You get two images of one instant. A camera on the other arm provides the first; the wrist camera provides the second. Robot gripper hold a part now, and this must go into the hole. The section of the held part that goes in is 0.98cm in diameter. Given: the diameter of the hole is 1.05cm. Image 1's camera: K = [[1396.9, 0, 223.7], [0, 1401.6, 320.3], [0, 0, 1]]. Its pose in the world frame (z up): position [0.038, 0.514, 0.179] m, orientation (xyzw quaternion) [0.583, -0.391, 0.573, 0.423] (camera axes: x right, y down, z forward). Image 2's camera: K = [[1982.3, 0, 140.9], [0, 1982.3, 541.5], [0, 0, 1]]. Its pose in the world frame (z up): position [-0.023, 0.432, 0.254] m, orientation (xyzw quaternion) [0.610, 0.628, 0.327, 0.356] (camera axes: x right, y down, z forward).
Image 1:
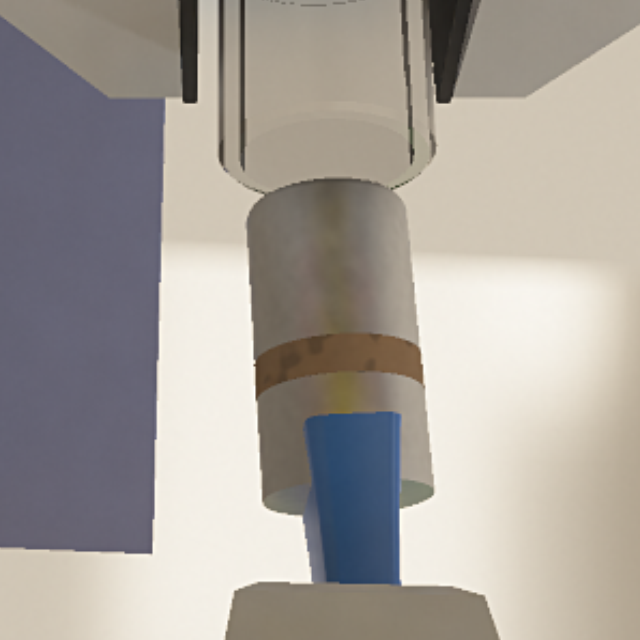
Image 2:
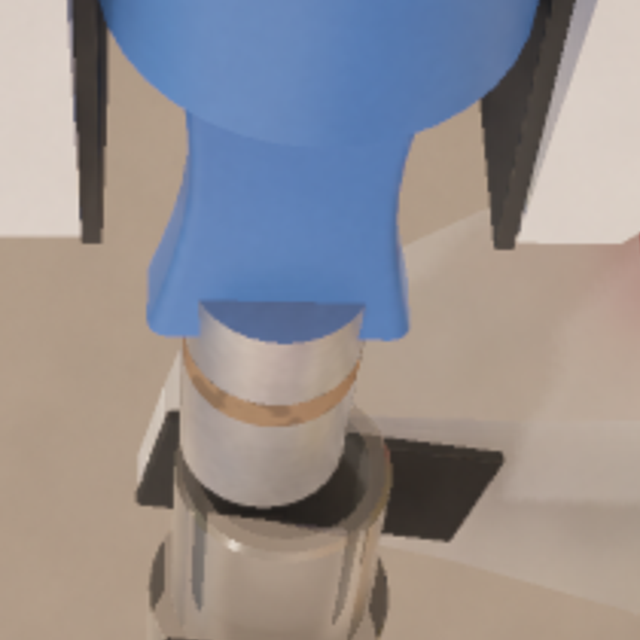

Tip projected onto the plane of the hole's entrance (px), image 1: (324,170)
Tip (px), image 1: (325,211)

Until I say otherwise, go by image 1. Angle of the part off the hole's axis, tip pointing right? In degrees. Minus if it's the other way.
-3

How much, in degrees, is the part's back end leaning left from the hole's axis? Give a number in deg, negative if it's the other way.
-3
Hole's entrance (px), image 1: (326,159)
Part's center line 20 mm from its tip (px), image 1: (351,537)

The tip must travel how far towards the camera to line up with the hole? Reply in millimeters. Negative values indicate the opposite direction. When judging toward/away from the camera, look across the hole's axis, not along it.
2

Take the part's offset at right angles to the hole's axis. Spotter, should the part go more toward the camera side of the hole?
Yes
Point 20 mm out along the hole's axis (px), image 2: (308,258)
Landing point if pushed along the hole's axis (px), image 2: (258,463)
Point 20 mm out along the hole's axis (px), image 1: (335,484)
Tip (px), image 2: (261,438)
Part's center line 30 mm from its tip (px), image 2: (300,109)
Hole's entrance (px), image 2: (283,464)
